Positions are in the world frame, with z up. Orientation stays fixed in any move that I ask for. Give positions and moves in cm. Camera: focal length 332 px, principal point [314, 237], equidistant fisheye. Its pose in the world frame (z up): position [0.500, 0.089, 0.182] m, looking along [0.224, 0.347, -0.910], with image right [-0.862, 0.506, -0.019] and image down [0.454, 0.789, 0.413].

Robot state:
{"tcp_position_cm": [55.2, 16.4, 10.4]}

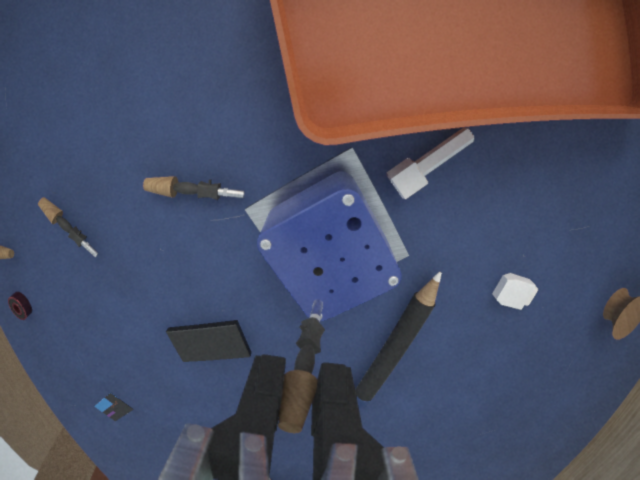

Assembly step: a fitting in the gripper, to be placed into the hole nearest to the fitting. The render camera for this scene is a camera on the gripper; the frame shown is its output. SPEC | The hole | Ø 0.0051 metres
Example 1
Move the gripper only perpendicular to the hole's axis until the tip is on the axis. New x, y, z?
[55.0, 16.1, 10.4]
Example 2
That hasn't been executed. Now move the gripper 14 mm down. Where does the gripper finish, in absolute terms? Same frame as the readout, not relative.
[55.2, 16.4, 9.0]
